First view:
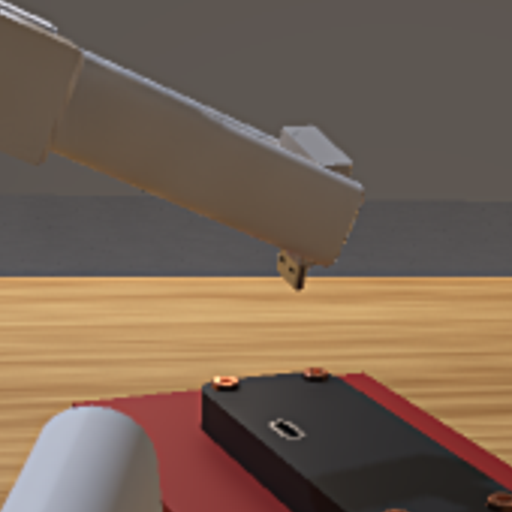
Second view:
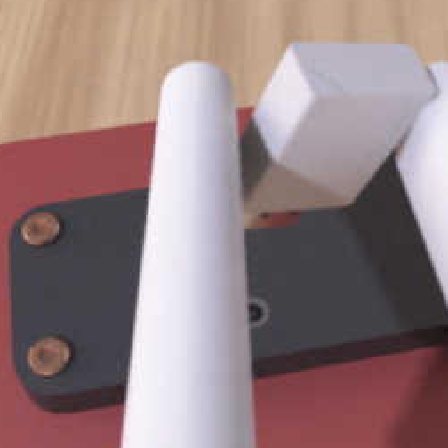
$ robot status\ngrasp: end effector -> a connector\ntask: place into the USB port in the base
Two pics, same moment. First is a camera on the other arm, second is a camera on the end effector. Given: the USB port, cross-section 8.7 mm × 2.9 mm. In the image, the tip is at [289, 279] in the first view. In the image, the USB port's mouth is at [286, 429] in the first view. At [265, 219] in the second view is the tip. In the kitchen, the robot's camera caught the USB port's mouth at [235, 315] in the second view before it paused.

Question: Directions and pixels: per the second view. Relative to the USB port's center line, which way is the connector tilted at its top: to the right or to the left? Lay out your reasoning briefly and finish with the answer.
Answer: Tip at [265, 219]
20 mm back along its center line: [333, 115]
If it were straight, that would be at [276, 121]
The difference has a component of 57.9 px to the right
At about 9.8 px/mm, that's 57.9 / 9.8 = 5.9 mm
Its top leans asin(5.9 / 20) = 17° that way, so its tip points to the left
=> Right
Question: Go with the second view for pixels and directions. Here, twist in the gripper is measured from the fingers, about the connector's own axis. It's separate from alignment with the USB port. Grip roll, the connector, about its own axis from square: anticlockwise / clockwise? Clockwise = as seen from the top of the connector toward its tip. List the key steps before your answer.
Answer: Across its tip, its midline runs from [262, 211] to [269, 228]
Square in the fingers, that would run from [265, 211] to [266, 228]
So it's rolled about 17° anticlockwise
=> Anticlockwise
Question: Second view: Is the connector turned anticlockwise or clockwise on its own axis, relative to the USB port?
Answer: Anticlockwise
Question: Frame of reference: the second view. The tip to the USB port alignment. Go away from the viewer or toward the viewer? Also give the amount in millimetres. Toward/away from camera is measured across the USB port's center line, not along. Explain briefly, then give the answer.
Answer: The second view: tip at [265, 219], USB port at [235, 315]
The first view: tip at [289, 279], USB port at [286, 429]
Let g be the gap along the axis, d the offset away from the second view's camera, and s the offset to the right in the second view
s ≈ 3.0 mm
In the second view it looks 11.5 mm out along the axis: 0.4 g + 0.92 d - 0.03 s = 11.5
In the first view it looks 28.1 mm out along the axis: 0.94 g + 0.05 d - 0.34 s = 28.1
Solving: g = 31.0 mm, d = -0.9 mm
=> Away, 0.9 mm
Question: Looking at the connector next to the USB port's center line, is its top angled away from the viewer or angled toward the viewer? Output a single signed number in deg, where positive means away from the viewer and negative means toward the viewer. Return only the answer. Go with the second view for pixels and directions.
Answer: 6
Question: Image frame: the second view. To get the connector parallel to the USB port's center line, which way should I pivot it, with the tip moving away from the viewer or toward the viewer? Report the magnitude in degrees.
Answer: Away, 6 degrees
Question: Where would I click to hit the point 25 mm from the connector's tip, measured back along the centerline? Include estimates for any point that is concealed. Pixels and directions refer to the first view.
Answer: [314, 156]
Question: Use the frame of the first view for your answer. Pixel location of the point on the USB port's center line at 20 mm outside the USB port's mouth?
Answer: [289, 331]
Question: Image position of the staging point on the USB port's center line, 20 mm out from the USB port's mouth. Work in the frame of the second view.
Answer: [239, 254]
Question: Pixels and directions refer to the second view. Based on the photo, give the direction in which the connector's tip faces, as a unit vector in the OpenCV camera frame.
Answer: [-0.30, 0.64, 0.71]
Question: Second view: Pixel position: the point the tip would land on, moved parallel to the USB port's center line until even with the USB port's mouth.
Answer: [254, 322]
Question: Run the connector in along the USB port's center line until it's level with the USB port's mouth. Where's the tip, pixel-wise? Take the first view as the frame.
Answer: [284, 435]
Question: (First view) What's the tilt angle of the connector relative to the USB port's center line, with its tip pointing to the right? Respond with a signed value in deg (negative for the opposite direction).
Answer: -8
